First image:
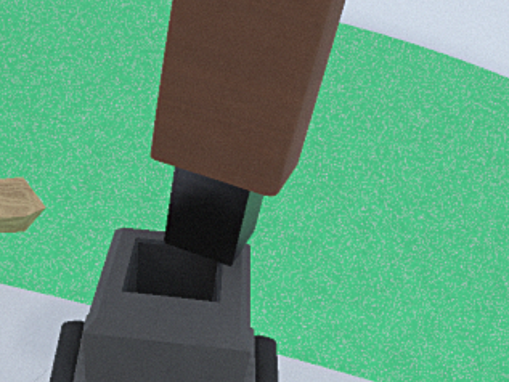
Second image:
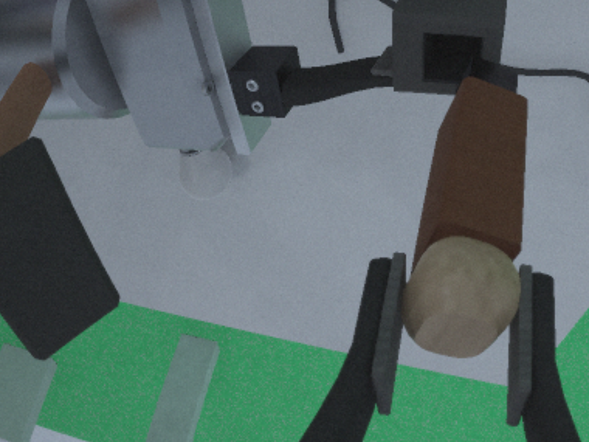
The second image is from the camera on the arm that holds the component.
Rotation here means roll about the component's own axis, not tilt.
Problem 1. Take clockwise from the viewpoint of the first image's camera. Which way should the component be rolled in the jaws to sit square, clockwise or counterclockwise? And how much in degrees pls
17° counterclockwise
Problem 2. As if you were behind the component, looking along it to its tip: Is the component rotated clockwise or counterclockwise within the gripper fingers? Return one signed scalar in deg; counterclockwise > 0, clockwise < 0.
-17
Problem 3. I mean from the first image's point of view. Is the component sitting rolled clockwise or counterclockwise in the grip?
clockwise
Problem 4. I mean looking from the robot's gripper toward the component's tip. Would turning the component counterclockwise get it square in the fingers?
yes
